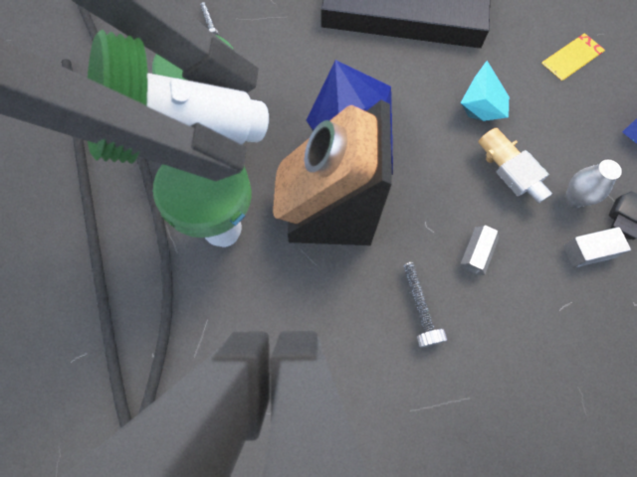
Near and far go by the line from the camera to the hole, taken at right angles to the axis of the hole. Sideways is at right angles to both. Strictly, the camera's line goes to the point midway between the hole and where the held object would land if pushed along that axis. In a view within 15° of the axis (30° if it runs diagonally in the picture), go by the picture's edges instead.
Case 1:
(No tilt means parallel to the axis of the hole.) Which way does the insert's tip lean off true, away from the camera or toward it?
Away

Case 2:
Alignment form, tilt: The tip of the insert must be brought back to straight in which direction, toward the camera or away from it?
The tip must be brought back 7° toward the camera.

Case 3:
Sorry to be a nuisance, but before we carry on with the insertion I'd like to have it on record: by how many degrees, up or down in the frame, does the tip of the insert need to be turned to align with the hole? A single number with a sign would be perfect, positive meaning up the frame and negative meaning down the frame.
-12°

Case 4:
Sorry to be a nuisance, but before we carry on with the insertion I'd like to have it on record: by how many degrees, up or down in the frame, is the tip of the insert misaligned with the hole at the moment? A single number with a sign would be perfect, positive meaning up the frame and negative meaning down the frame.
+12°
